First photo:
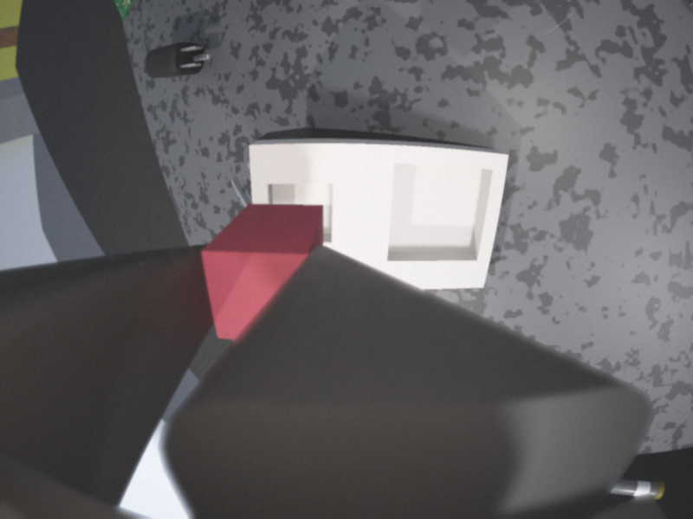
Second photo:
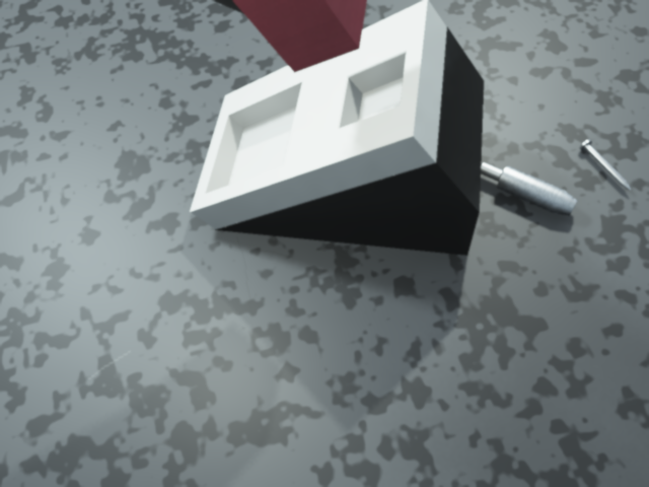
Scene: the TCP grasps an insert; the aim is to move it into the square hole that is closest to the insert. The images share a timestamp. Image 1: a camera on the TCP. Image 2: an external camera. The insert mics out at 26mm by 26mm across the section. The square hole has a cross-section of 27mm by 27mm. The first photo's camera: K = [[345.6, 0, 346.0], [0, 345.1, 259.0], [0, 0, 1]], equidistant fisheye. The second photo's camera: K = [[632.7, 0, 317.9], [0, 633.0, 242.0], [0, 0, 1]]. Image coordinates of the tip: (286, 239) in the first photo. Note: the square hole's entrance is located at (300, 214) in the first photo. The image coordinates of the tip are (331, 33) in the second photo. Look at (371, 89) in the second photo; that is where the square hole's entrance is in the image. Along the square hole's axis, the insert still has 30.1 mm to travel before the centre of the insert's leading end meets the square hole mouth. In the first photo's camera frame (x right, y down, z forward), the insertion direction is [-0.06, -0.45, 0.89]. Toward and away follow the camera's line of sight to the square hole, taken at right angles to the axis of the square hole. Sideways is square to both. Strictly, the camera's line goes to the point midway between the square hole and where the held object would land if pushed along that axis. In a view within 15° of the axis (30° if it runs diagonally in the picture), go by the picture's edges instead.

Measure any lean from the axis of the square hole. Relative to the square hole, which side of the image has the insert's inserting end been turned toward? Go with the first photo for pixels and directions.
Right
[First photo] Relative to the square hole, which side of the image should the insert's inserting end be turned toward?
Left
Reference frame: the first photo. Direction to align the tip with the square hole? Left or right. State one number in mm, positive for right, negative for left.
3.2
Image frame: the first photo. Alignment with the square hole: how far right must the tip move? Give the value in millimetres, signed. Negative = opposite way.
3.2
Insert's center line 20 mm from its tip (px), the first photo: (274, 264)
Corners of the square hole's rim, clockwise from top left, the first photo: (268, 184), (332, 183), (331, 242), (271, 243)
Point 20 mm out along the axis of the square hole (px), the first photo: (297, 231)
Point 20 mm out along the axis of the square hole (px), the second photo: (341, 54)
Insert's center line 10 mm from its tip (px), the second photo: (315, 12)
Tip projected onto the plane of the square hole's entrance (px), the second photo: (378, 88)
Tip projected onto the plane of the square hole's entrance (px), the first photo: (293, 212)
